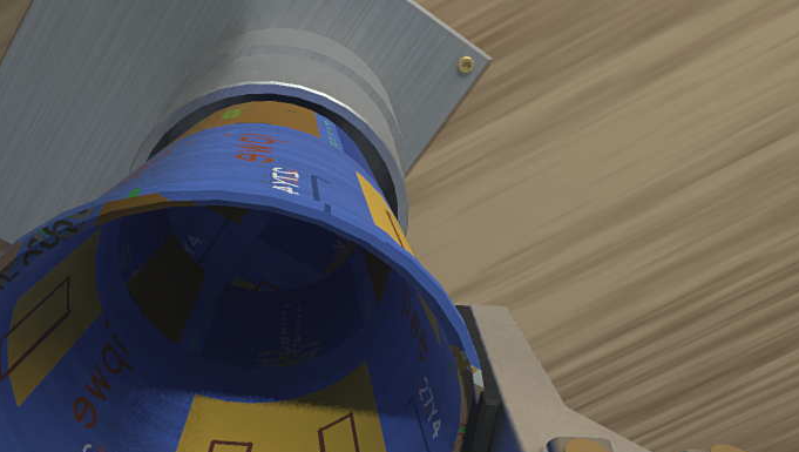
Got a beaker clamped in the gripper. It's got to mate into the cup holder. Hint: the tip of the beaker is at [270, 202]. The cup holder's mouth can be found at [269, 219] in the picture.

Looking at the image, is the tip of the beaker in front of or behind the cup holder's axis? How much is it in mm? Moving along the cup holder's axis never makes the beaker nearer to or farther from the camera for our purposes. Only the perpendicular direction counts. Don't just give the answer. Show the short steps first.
Tip at [270, 202], cup holder at [269, 219]
Gap along the axis ≈ 2.0 mm
Pushed straight in, it lands at [271, 198]
Its miss has a component of 20.6 px toward the viewer
Scale that way ≈ 4.46 px/mm
Offset = 20.6 / 4.46 = 4.6 mm
Final answer: in front, 4.6 mm

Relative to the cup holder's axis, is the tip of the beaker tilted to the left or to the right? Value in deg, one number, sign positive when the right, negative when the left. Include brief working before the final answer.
Tip at [270, 202]
50 mm back along its center line: [236, 361]
If it were straight, that would be at [236, 359]
The difference has a component of 0.1 px to the right
At about 7.86 px/mm, that's 0.1 / 7.86 = 0.0 mm
Its tail end leans asin(0.0 / 50) = 0° that way
Final answer: 0

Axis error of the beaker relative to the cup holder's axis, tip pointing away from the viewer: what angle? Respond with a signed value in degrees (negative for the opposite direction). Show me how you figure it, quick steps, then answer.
Tip at [270, 202]
50 mm back along its center line: [236, 361]
If it were straight, that would be at [236, 359]
The difference has a component of 1.5 px away from the viewer
At about 6.39 px/mm, that's 1.5 / 6.39 = 0.2 mm
Its tail end leans asin(0.2 / 50) = 0° that way
Final answer: 0

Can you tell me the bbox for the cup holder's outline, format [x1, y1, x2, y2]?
[135, 93, 397, 327]

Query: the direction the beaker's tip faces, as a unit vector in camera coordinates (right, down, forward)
[-0.10, -0.38, 0.92]

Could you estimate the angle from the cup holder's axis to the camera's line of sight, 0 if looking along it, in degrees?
26 degrees
